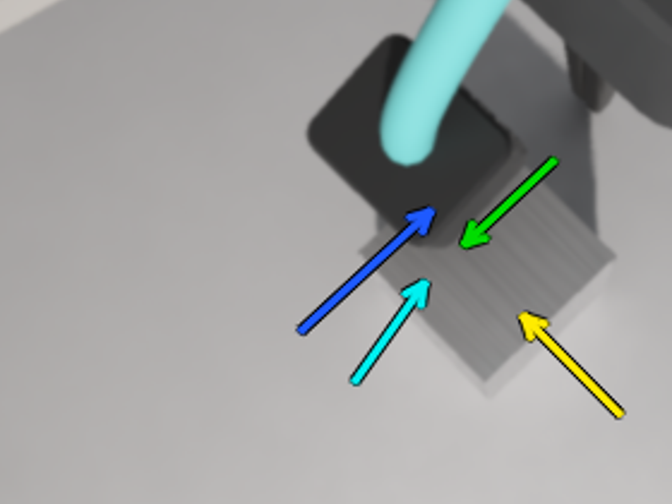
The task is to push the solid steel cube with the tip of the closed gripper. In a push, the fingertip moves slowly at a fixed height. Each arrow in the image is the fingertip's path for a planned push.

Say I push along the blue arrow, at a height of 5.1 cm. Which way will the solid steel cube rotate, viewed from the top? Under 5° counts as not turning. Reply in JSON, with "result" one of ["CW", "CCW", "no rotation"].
{"result": "CW"}
